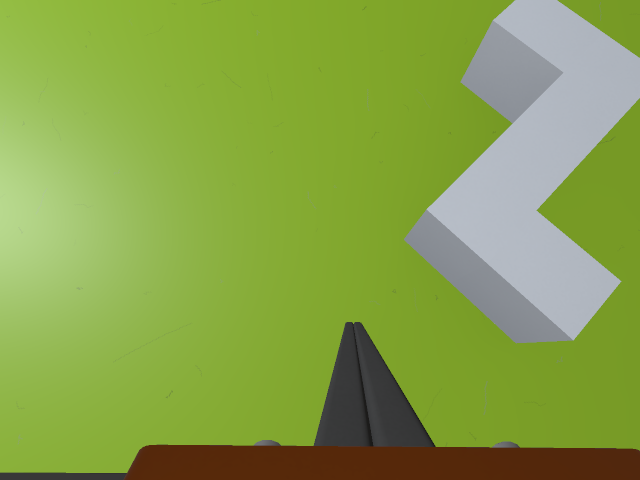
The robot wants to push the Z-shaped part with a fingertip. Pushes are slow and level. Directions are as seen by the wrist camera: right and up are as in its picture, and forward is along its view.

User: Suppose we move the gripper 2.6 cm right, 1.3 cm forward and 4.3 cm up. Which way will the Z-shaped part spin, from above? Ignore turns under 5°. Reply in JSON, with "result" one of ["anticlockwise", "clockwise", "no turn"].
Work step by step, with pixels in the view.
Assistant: The push goes from [352, 335] to [430, 189].
In the view, it goes mostly up.
The center of mass is at [524, 161]. Projected to the push's height, it's at [517, 168].
The push's line passes left of the center of mass.
Pushing up, left of the center of mass, turns it clockwise.
Answer: {"result": "clockwise"}
